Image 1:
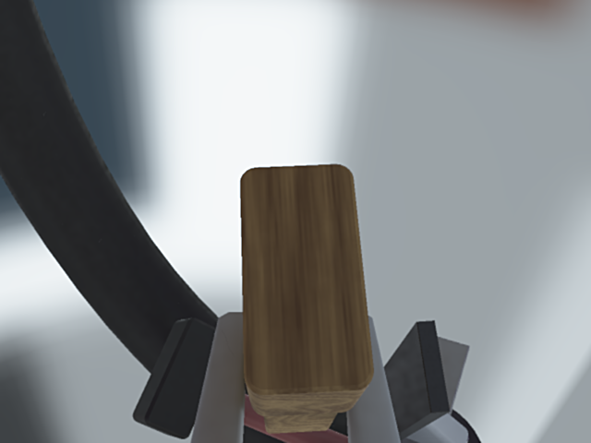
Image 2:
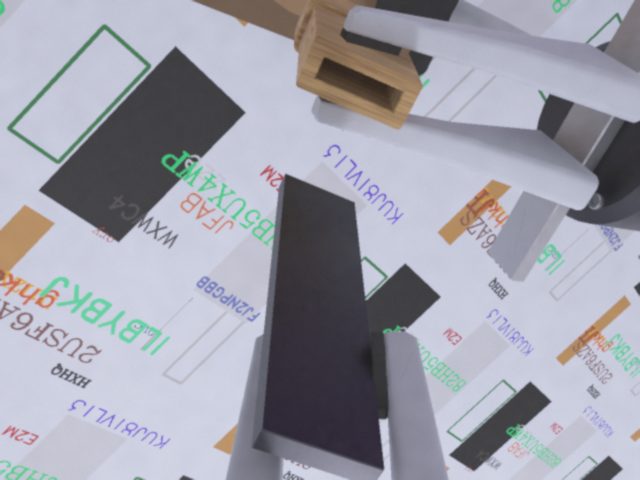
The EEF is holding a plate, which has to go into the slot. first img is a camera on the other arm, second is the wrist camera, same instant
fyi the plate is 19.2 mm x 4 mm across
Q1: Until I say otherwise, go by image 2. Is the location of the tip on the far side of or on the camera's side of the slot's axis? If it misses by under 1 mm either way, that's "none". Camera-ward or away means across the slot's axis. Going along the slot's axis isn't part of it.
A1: far side

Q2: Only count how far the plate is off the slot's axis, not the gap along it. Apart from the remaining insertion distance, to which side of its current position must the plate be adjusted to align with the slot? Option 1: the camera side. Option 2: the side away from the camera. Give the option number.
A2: 1

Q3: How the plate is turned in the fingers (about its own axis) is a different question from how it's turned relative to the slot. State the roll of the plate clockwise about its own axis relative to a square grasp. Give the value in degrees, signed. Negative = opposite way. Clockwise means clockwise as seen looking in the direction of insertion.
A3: +25.7

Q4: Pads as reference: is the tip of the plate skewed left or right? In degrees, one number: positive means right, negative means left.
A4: -1.3
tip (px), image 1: x=433, y=365
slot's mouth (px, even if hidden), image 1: x=293, y=361
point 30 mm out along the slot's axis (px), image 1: x=291, y=387
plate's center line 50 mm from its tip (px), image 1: x=394, y=402
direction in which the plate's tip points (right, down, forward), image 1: [0.02, -0.41, -0.91]
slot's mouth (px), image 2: x=359, y=85
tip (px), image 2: x=317, y=194
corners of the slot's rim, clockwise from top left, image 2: x=324, y=57, x=403, y=91, x=393, y=112, x=314, y=78
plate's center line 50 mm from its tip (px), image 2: x=317, y=308
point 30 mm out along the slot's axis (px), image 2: x=367, y=130
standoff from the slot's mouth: 2 mm
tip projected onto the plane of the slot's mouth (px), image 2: x=317, y=190
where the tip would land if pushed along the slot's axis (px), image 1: x=435, y=363

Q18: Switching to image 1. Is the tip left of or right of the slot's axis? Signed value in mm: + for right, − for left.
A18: +29

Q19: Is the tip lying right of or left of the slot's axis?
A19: right
